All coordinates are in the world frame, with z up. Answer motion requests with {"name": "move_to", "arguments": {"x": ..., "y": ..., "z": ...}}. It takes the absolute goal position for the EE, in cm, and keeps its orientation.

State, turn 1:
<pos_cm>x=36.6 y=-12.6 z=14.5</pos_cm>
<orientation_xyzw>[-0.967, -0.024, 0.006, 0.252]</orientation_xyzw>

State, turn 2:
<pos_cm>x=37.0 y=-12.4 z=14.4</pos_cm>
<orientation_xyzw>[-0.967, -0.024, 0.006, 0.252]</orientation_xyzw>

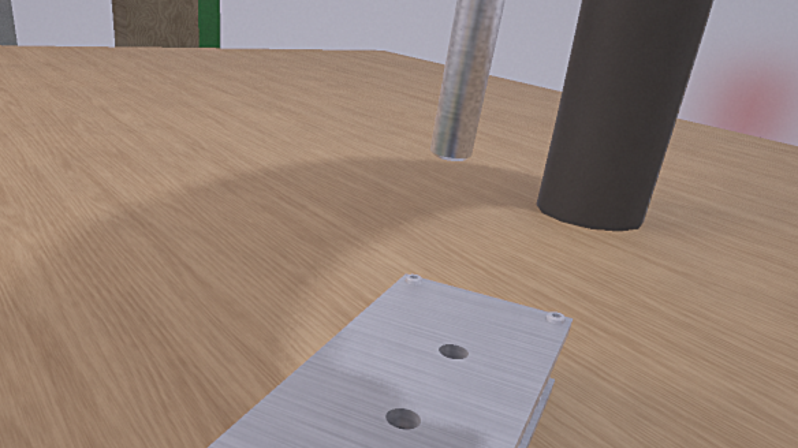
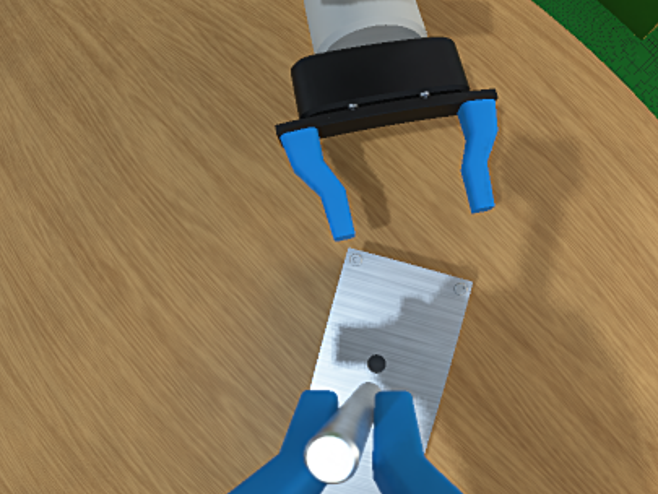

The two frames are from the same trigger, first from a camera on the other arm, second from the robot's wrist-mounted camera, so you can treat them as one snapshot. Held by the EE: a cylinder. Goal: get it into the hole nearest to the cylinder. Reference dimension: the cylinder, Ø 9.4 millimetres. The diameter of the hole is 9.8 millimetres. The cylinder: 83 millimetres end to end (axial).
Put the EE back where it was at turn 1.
{"name": "move_to", "arguments": {"x": 36.6, "y": -12.6, "z": 14.5}}
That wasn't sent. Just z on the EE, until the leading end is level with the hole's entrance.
{"name": "move_to", "arguments": {"x": 37.0, "y": -12.4, "z": 7.3}}
